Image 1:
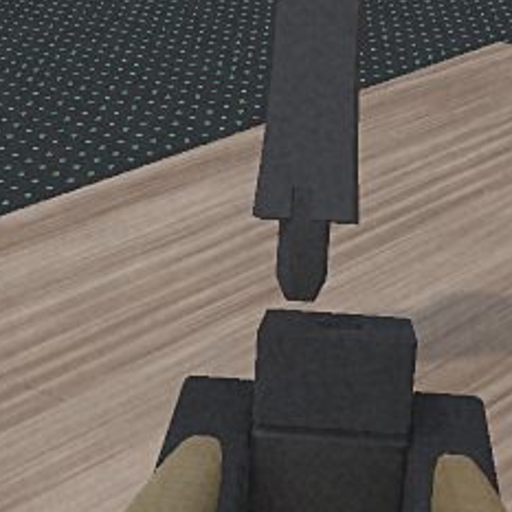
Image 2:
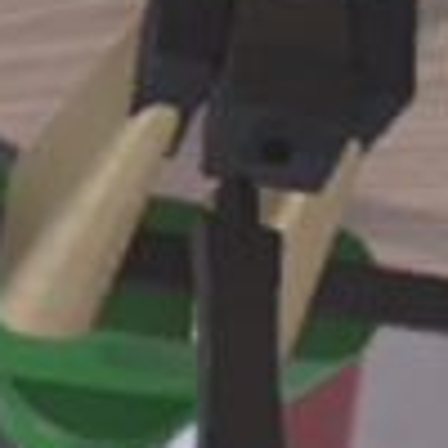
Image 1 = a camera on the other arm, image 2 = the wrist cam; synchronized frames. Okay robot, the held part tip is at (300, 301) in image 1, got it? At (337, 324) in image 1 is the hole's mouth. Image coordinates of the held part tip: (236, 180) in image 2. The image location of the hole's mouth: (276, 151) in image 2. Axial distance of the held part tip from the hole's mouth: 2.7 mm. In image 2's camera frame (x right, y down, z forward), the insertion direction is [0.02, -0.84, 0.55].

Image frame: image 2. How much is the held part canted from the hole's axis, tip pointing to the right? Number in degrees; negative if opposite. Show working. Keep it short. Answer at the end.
Tip at (236, 180)
30 mm back along its center line: (239, 386)
If it were straight, that would be at (229, 406)
The difference has a component of 10.0 px to the right
At about 9.35 px/mm, that's 10.0 / 9.35 = 1.1 mm
Its tail end leans asin(1.1 / 30) = 2° that way, so its tip points to the left
Answer: -2
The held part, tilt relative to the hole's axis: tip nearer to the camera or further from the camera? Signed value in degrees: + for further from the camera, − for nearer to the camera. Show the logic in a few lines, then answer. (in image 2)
If it were straight, the held part would be seen about 55° from end-on
It's seen about 46° from end-on
Its tail end leans 55 - 46 = 9° nearer to the camera, so its tip points further from the camera
Answer: 9
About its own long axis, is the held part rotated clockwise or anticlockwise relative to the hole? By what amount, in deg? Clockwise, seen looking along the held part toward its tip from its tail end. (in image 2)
Can't tell exactly from this view: somewhere between 15 degrees clockwise and 20 degrees anticlockwise. I'd look again from closer, or from another side.
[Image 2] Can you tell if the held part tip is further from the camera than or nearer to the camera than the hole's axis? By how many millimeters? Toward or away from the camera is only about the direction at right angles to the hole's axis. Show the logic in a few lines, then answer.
Image 2: tip at (236, 180), hole at (276, 151)
Image 1: tip at (300, 301), hole at (337, 324)
Let g be the gap along the axis, d the offset away from image 2's camera, and s the offset to the right in image 2
s ≈ -4.7 mm
In image 2 it looks 3.5 mm out along the axis: 0.8 g + 0.59 d + 0.01 s = 3.5
In image 1 it looks 2.1 mm out along the axis: 0.99 g - 0.16 d + 0.04 s = 2.1
Solving: g = 2.7 mm, d = 2.4 mm
Answer: Further, 2.4 mm
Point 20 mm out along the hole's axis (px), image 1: (352, 129)
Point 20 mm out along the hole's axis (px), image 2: (274, 295)
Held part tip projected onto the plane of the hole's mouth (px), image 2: (237, 162)
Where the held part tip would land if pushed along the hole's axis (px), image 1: (298, 327)
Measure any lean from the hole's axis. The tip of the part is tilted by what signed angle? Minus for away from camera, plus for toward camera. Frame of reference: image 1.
+9°
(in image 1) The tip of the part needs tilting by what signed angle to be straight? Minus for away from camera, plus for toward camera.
-9°
